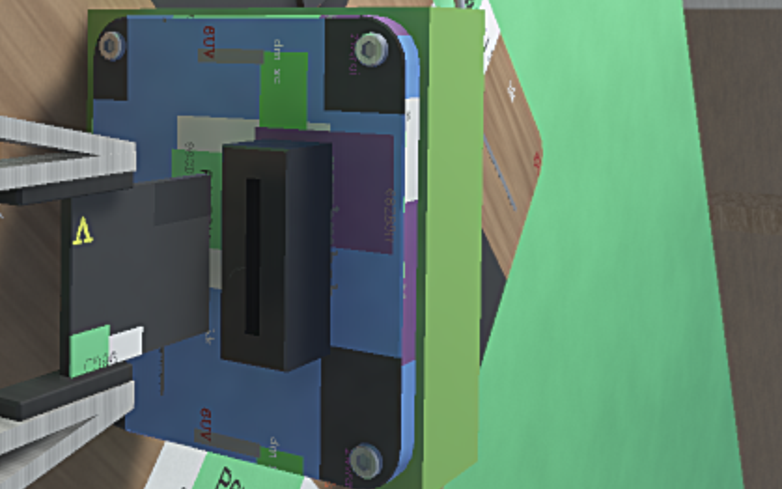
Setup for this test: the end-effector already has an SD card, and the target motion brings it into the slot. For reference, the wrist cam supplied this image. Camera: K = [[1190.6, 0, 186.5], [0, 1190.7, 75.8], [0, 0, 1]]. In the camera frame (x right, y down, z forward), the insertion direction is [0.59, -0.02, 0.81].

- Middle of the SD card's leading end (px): [205, 252]
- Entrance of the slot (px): [252, 256]
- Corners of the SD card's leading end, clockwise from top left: [200, 173], [211, 174], [209, 331], [198, 329]
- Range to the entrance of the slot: 18.8 cm
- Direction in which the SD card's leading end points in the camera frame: [0.59, -0.02, 0.81]
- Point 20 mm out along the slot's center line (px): [176, 277]
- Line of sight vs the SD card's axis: 36 degrees
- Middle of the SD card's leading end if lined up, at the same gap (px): [226, 263]
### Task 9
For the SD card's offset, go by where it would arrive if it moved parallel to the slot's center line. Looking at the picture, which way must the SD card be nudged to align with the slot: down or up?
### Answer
Down
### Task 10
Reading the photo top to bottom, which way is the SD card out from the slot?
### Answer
Toward the top
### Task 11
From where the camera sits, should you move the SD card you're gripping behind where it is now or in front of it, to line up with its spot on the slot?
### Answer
In front
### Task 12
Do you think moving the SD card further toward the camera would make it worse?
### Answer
No
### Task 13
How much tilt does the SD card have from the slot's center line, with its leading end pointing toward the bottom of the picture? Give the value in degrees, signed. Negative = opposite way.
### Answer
0
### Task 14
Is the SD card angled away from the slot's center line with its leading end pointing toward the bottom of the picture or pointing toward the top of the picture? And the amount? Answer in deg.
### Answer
0 degrees
